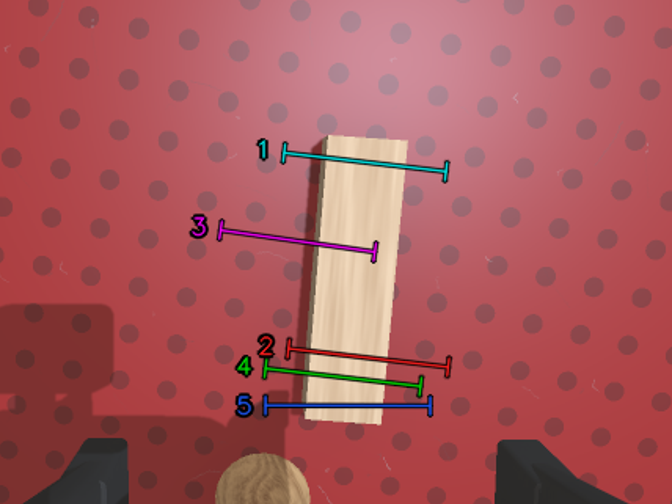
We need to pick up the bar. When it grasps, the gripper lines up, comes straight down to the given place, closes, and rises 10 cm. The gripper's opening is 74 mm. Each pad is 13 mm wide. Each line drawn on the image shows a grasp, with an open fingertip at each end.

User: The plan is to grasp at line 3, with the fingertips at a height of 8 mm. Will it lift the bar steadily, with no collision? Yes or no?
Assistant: No
